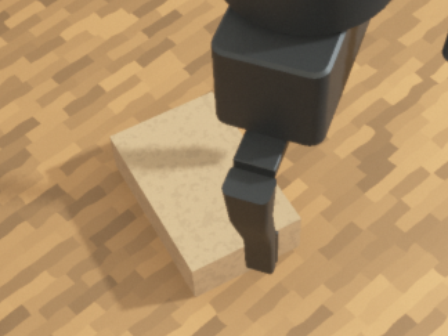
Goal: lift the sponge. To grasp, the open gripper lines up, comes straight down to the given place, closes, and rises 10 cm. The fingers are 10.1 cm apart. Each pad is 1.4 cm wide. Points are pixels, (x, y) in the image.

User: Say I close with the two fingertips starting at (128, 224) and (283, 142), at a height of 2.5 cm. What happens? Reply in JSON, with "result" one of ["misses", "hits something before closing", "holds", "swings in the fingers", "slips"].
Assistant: {"result": "holds"}
